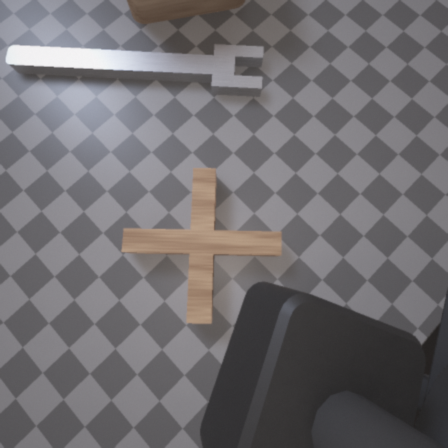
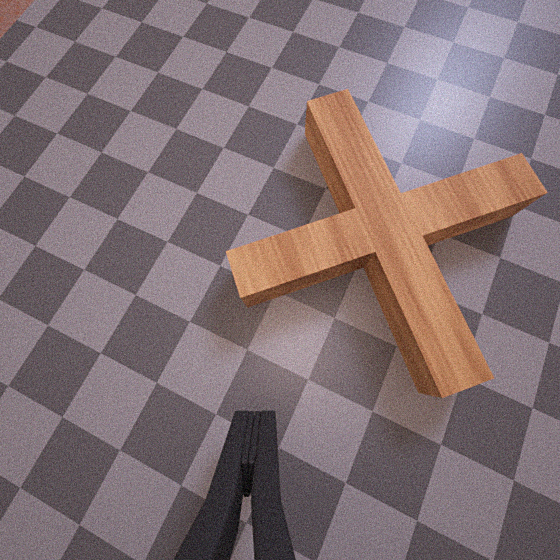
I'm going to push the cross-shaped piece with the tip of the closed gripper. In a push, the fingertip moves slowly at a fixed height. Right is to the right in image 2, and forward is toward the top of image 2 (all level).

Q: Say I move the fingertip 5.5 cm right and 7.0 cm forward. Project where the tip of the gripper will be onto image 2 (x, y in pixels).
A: (419, 206)

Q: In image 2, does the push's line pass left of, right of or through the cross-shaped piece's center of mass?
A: Right of it

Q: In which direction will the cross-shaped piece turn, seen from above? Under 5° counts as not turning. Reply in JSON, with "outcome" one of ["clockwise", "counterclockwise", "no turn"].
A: {"outcome": "counterclockwise"}
